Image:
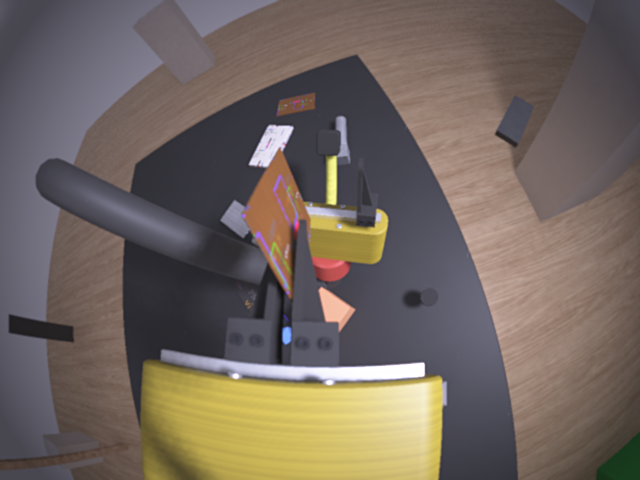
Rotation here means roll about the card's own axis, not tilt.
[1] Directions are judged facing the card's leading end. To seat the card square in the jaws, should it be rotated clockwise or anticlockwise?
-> Anticlockwise
